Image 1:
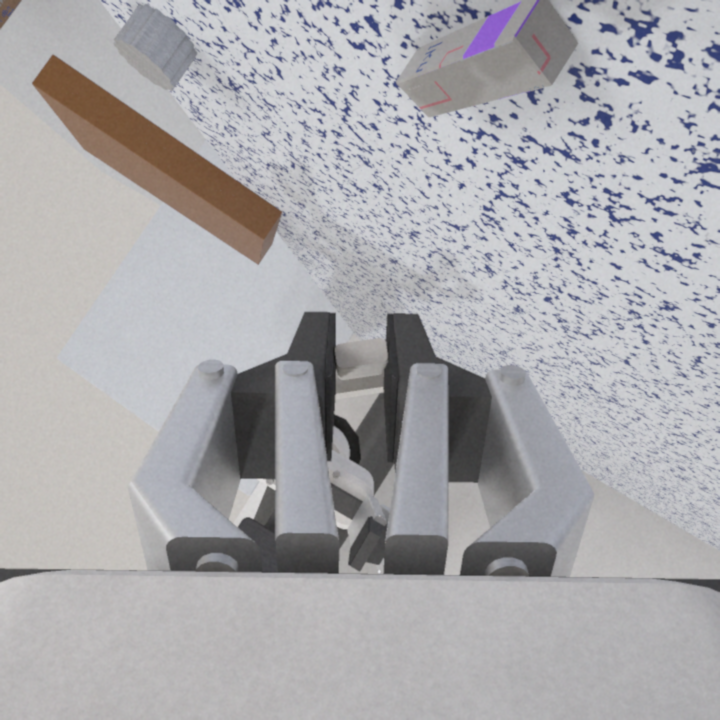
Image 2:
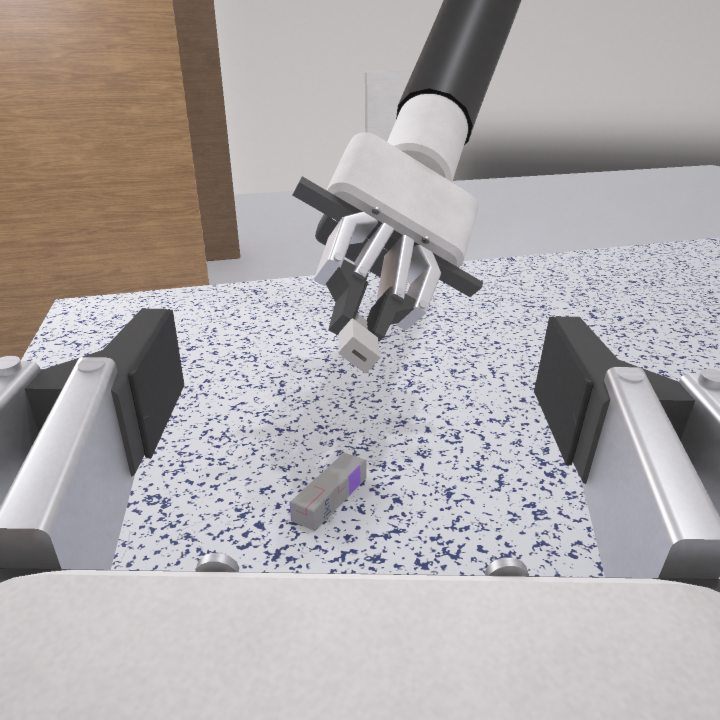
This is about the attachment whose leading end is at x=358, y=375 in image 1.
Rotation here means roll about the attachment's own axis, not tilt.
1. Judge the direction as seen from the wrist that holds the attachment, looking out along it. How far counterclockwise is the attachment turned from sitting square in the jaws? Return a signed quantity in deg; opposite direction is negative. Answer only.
+10
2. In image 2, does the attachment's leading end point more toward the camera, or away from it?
toward
